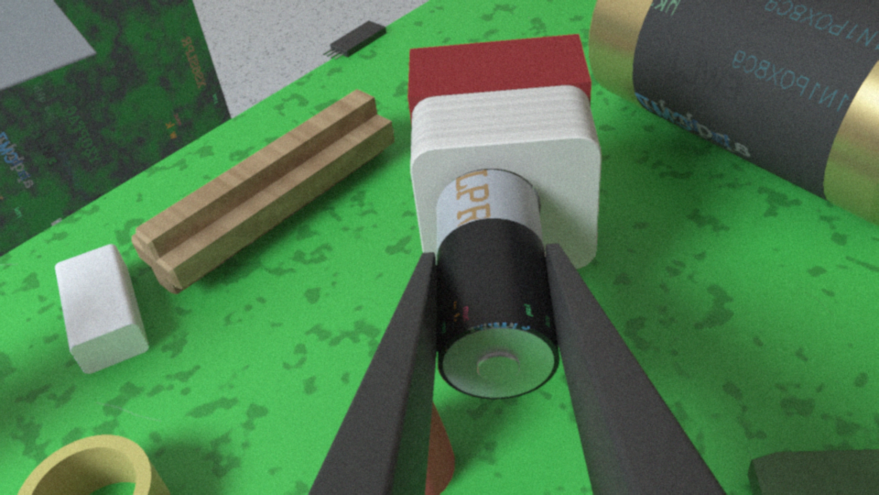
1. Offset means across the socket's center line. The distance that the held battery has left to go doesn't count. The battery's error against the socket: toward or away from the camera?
Toward
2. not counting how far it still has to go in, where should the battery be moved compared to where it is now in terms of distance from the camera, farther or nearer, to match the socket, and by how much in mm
farther, 2.1 mm
